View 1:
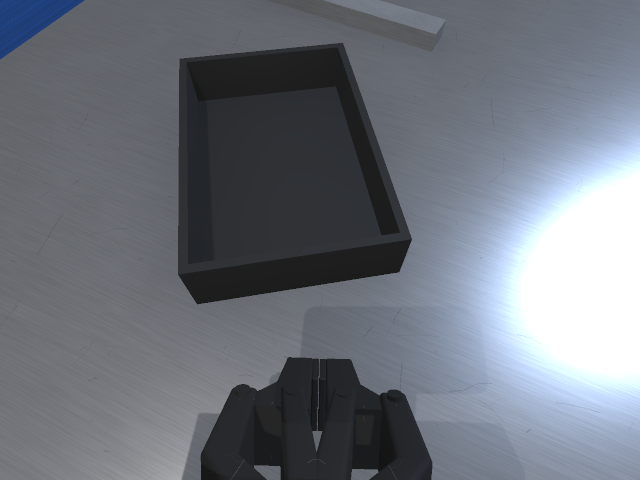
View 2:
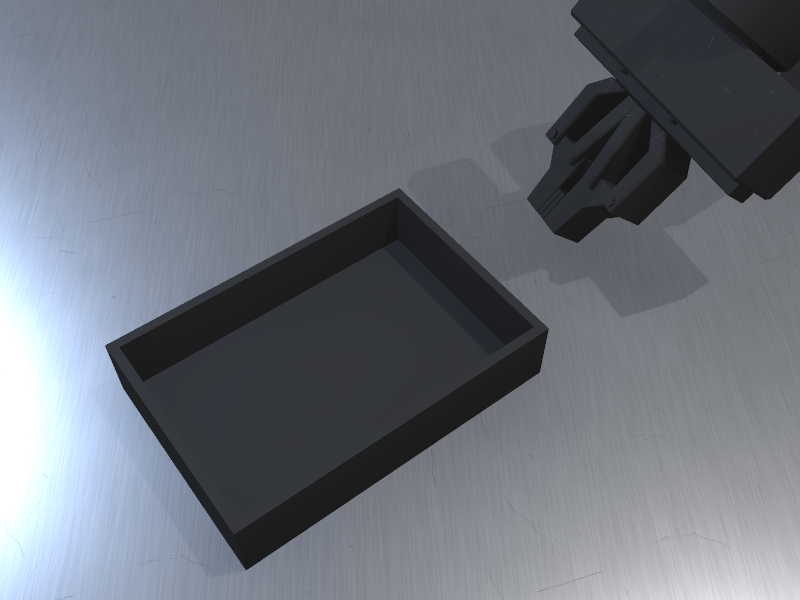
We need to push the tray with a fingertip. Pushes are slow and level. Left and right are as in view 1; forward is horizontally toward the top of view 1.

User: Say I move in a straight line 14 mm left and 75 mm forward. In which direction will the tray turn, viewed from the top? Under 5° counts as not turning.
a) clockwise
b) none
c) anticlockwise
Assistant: b

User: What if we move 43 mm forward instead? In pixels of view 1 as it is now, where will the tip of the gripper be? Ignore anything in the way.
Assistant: [318, 277]

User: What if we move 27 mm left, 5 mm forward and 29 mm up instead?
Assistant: [231, 344]

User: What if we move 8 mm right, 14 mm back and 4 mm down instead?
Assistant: [341, 424]

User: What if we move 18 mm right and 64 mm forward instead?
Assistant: [358, 234]

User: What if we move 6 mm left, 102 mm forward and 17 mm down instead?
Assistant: [308, 193]
